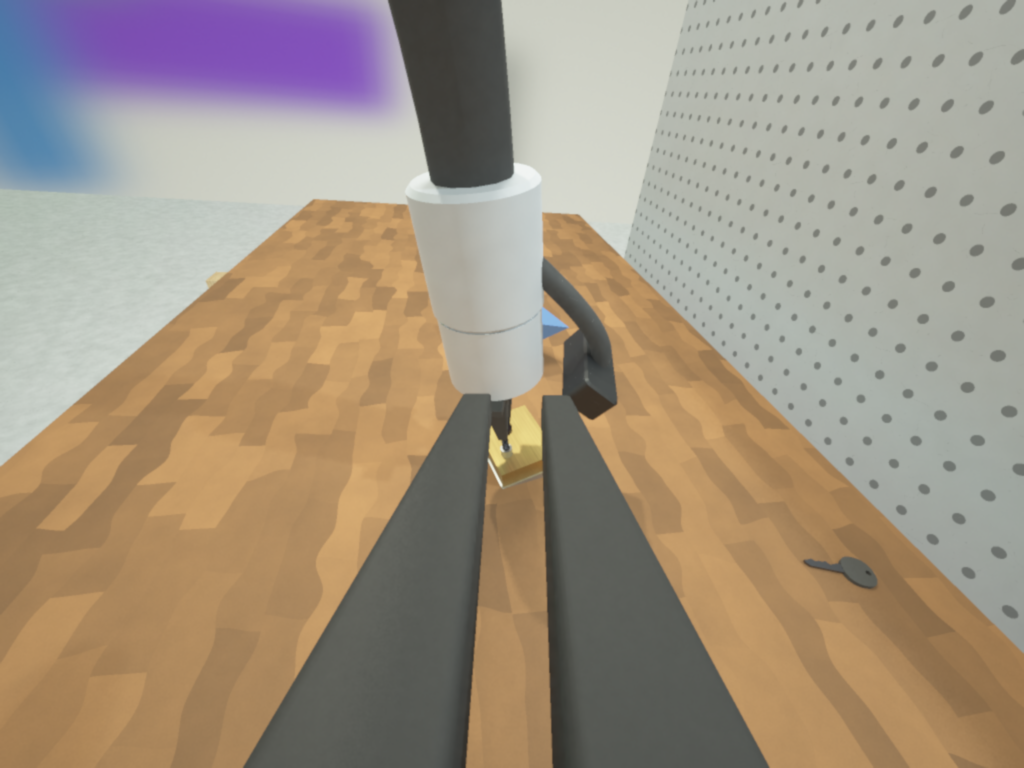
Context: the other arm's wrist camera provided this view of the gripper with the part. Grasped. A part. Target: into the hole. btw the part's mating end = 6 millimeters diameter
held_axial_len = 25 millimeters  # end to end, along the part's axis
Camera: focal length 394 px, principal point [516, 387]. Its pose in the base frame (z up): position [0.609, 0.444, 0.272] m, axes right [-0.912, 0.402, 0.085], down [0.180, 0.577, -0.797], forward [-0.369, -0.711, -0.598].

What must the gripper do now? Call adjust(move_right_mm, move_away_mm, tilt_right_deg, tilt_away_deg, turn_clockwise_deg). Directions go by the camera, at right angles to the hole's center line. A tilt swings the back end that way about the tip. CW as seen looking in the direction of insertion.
adjust(0.3, 0.1, 0, 0, 0)
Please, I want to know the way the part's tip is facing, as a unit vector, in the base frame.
[-0.16, 0.00, -0.99]
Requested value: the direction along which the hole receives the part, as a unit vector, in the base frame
[-0.17, 0.00, -0.99]
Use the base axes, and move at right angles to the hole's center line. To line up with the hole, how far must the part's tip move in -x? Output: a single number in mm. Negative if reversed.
0.3
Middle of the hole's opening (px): [506, 447]
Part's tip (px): [505, 447]
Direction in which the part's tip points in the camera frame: [0.07, 0.76, 0.65]
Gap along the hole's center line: 1.3 mm
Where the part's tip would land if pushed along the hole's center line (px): [505, 448]
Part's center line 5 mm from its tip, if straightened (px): [505, 443]
